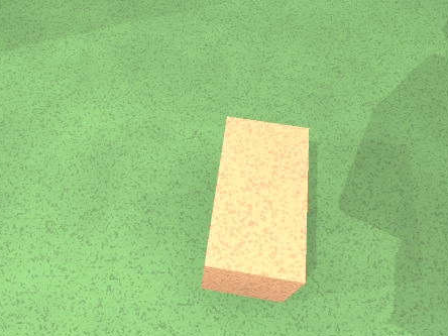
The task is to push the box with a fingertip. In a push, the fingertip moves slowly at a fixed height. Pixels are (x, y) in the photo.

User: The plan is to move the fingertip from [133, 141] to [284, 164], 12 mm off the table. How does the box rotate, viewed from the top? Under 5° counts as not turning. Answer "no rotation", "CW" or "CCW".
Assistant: CW
